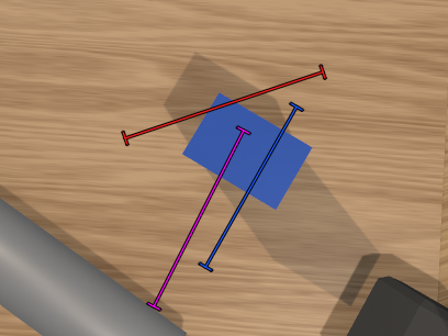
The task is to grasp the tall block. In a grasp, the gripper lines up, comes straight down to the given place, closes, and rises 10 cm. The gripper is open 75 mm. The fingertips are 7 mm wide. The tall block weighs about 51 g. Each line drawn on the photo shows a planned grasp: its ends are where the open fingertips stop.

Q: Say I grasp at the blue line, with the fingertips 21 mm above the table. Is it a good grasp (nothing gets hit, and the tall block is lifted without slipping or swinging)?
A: Yes
